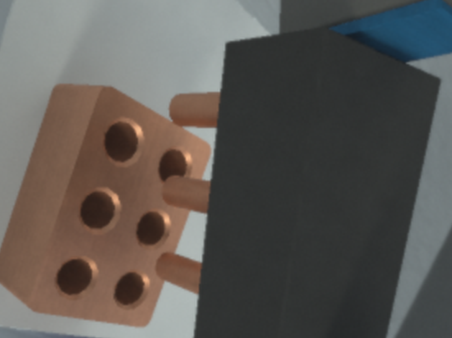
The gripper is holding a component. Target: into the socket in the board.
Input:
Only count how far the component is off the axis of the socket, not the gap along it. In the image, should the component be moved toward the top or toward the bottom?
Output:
Bottom

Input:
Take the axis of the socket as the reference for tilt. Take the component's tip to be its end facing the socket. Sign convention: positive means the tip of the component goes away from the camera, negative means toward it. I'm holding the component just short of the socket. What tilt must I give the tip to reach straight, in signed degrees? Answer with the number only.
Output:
-2

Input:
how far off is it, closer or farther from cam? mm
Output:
farther, 4.1 mm

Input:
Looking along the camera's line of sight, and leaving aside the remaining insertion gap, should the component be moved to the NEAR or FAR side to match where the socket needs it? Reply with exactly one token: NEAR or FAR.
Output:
NEAR

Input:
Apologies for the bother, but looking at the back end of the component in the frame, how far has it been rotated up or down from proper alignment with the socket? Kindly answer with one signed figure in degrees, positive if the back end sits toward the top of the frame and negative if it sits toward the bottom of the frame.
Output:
+3°

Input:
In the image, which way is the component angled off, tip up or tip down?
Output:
Tip down

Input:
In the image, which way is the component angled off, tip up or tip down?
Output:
Tip down

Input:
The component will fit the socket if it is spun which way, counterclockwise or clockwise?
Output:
clockwise

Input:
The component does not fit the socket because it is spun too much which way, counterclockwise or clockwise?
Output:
counterclockwise

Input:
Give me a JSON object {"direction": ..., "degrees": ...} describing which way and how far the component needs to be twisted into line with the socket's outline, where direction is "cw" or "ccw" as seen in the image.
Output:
{"direction": "cw", "degrees": 16}
